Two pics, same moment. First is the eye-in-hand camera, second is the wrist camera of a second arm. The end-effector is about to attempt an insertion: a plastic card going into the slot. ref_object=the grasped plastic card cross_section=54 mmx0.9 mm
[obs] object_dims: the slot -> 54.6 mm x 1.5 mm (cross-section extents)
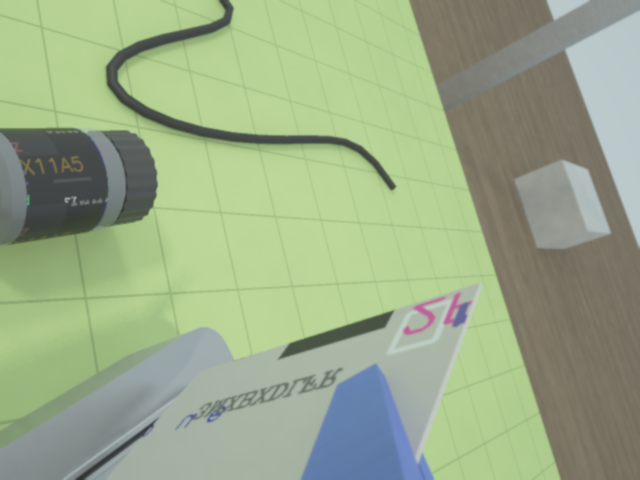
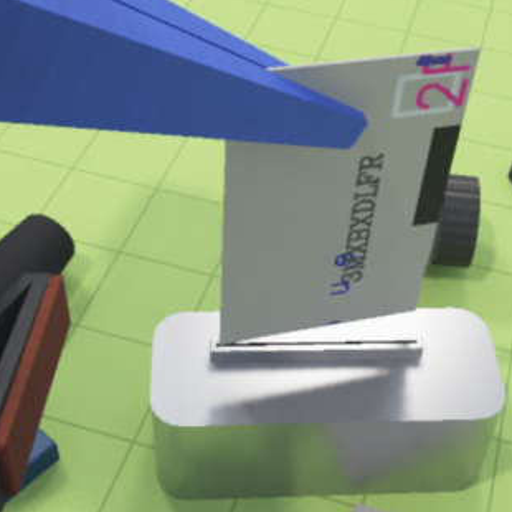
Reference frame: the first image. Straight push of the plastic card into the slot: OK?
No. Turn the plastic card 11.6° clockwise, as seen from its tail end. Then guide it straight in.
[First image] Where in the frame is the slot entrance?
(122, 447)
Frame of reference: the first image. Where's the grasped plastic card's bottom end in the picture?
(138, 444)
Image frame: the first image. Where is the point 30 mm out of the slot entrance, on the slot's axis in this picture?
(197, 430)
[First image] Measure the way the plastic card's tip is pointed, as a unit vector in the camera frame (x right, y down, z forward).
[-0.75, 0.32, 0.57]
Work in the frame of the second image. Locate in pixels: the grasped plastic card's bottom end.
(319, 327)
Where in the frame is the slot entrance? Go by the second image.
(317, 343)
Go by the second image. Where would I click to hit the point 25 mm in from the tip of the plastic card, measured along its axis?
(328, 263)
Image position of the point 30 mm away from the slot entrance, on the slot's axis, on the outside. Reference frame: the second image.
(326, 267)
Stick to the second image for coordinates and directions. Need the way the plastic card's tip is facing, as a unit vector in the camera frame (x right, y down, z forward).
[-0.07, 0.72, 0.69]
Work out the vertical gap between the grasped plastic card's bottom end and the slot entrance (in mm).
6.9
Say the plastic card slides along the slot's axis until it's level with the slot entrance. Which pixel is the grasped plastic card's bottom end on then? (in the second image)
(317, 343)
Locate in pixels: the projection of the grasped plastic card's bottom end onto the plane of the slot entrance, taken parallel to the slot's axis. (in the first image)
(122, 447)
